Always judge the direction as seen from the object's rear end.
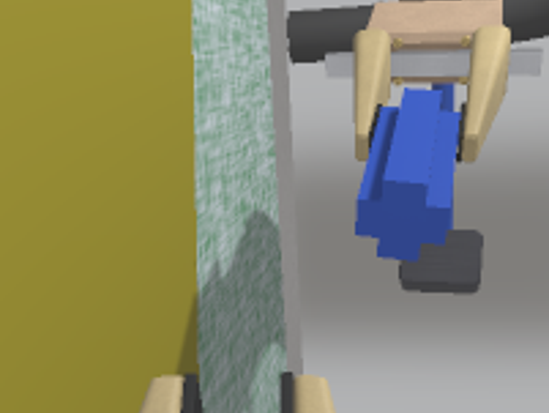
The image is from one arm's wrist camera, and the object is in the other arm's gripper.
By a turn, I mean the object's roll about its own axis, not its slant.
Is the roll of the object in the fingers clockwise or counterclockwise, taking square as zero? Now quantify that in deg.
5° counterclockwise
